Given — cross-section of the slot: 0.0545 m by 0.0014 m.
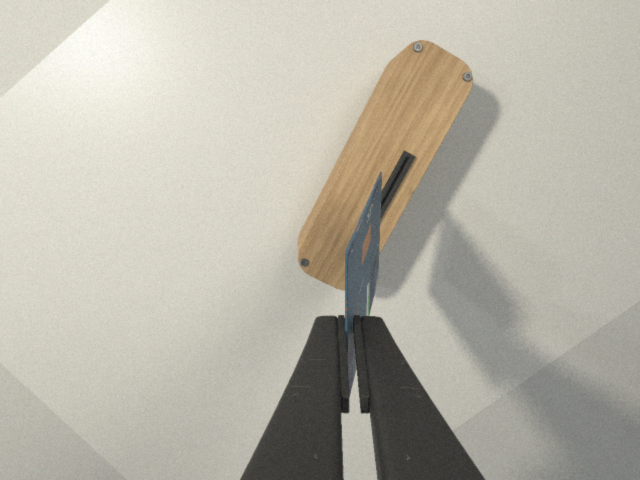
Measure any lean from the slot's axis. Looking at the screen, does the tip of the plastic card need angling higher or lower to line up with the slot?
Lower
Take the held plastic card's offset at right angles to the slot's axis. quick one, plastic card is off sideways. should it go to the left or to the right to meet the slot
to the right
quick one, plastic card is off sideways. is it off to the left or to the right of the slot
to the left
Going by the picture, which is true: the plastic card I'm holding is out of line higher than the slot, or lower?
lower
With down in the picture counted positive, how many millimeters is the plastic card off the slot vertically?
8 mm
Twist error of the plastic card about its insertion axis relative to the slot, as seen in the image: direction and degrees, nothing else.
counterclockwise 27.8°
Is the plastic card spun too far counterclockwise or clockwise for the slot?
Counterclockwise
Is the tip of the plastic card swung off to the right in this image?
Yes.
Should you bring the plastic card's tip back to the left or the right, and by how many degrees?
The left, 16.6°
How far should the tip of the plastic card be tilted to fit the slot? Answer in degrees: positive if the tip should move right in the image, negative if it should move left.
-16.6°
